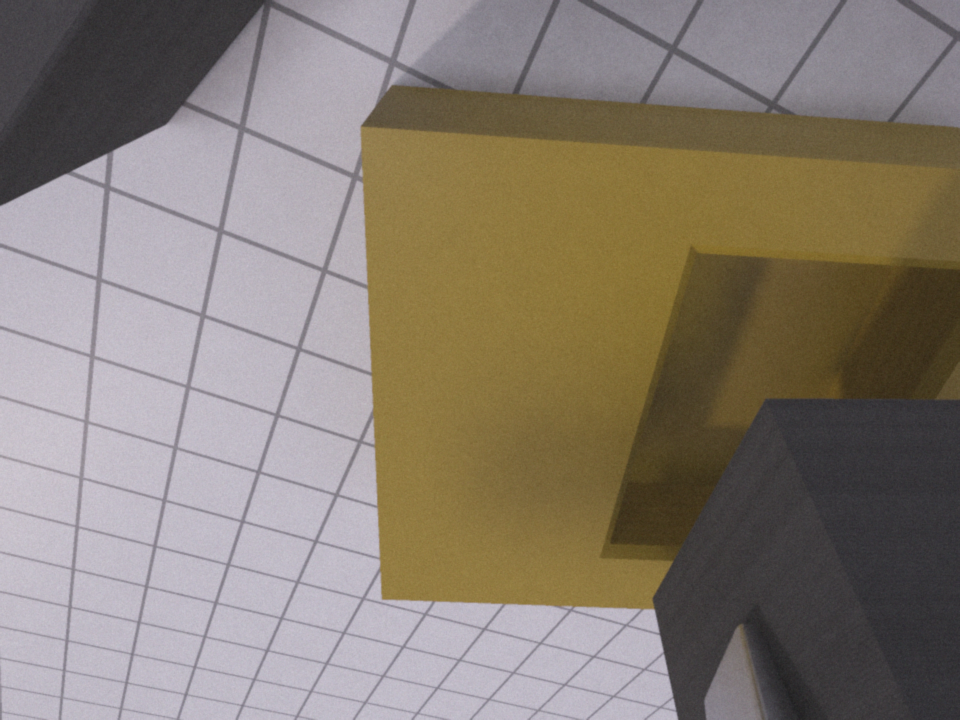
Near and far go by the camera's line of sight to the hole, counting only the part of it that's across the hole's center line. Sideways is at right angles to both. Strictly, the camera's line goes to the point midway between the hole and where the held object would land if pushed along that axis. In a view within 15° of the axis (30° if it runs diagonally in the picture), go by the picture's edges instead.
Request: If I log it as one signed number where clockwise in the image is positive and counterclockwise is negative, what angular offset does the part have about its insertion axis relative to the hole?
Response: -3°
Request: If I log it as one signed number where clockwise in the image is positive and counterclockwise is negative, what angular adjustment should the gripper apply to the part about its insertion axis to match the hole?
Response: 3°
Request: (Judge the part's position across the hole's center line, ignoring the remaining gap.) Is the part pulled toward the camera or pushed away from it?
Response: pushed
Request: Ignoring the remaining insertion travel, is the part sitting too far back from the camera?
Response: Yes.
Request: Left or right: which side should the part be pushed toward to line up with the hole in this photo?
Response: right
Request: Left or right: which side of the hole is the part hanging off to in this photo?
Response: left
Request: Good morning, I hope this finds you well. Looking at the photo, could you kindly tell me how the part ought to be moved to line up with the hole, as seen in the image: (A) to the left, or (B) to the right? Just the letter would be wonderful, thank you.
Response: B
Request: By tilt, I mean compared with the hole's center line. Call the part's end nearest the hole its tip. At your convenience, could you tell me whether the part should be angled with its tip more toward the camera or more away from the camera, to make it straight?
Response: Away
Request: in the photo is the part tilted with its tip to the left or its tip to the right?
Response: right
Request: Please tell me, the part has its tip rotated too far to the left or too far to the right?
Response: Too far to the right.
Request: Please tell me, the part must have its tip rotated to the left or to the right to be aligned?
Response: To the left.
